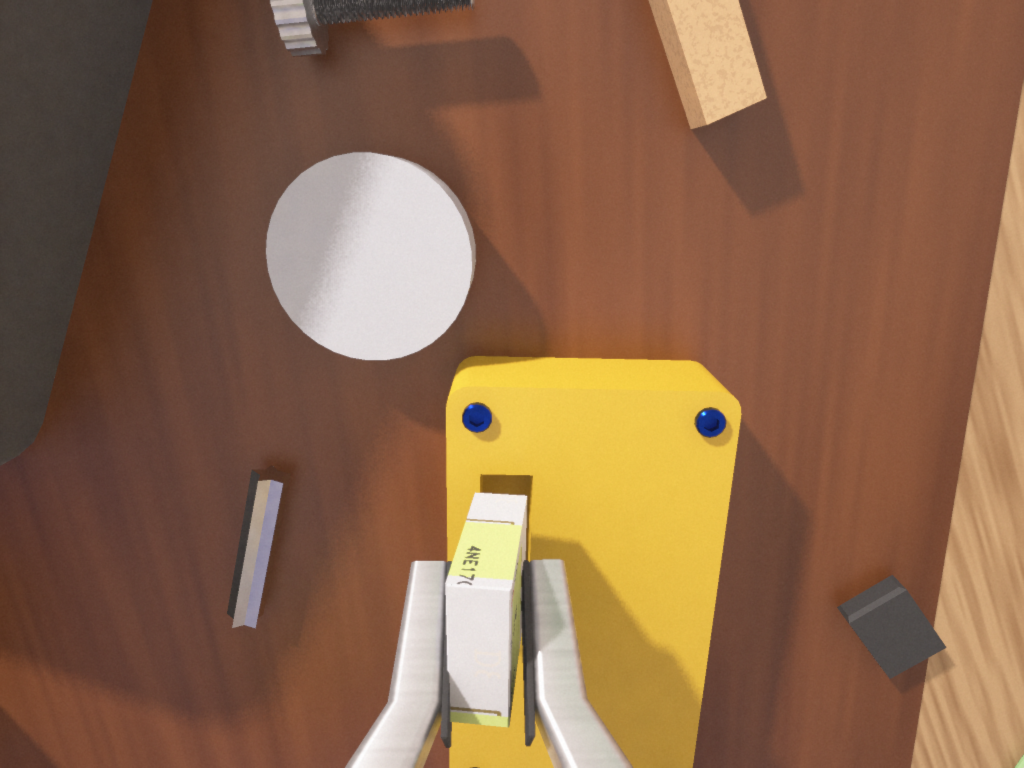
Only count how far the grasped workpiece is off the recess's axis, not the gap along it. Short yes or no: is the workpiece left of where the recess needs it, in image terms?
Yes
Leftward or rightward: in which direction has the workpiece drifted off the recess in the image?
Leftward
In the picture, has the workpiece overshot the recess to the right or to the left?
It has overshot to the left.
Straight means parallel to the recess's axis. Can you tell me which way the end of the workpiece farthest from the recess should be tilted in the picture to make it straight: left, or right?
Right
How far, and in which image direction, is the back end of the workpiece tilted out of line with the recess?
5.7° to the left
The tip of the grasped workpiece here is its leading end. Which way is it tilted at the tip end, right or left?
right
